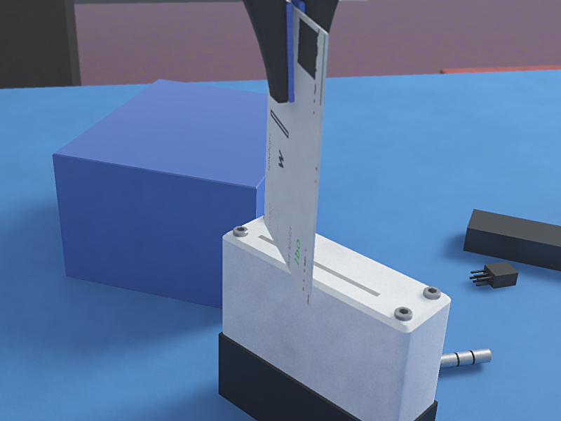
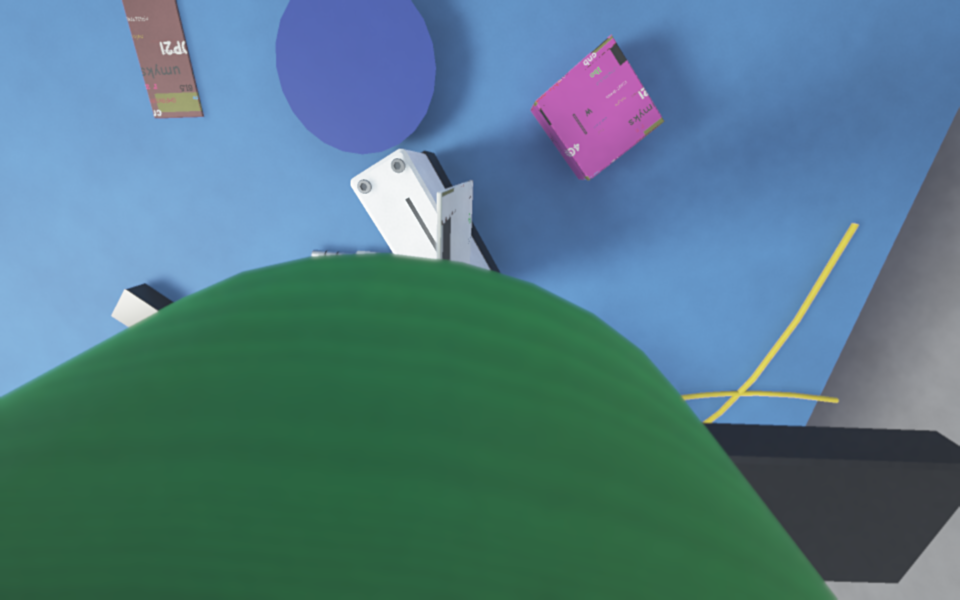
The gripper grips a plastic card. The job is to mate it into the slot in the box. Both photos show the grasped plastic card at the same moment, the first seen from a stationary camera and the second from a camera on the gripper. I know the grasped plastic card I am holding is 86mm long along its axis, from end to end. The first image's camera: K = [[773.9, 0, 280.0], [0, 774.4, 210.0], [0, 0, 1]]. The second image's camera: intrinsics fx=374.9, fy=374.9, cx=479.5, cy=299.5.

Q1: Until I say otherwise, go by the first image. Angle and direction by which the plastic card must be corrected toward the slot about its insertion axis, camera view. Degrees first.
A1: 32° counterclockwise

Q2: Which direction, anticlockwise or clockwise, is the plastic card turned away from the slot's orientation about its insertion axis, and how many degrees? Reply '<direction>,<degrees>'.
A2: clockwise,32

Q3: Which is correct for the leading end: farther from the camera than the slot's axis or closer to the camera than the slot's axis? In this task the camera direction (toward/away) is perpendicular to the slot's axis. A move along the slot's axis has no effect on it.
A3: closer

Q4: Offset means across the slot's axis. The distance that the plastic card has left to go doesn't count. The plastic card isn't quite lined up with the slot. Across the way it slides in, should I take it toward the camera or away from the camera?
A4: away
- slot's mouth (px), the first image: [315, 263]
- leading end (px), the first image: [285, 261]
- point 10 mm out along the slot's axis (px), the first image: [317, 239]
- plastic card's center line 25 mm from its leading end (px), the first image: [288, 195]
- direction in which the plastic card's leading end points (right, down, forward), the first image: [-0.04, 0.88, 0.47]
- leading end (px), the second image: [469, 247]
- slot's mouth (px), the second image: [440, 255]
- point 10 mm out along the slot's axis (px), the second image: [437, 260]
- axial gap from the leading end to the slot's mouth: 6.1 mm
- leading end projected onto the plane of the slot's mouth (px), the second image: [470, 245]
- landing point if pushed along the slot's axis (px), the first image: [284, 275]

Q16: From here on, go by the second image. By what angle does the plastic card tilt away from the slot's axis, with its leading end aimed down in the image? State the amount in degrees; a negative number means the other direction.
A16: 0
